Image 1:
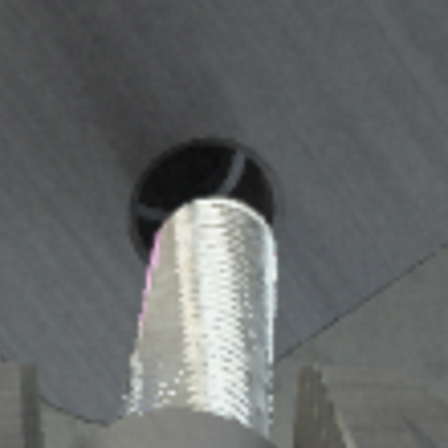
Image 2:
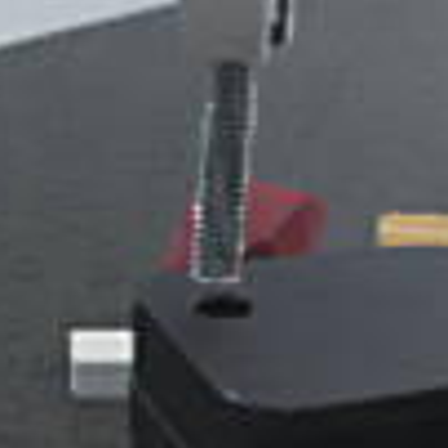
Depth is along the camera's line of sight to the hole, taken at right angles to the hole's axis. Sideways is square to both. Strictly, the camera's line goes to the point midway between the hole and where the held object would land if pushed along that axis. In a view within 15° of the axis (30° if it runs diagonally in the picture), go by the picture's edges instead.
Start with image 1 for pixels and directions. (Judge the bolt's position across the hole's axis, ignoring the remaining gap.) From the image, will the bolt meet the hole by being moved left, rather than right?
No
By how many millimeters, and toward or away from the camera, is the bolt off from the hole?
2 mm away from the camera.
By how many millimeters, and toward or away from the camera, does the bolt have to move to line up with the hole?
2 mm toward the camera.
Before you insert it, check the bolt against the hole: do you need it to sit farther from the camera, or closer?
Closer
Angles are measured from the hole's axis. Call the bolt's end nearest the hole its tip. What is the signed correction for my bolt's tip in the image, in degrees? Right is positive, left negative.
-10°
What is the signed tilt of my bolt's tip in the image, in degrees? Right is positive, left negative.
10°
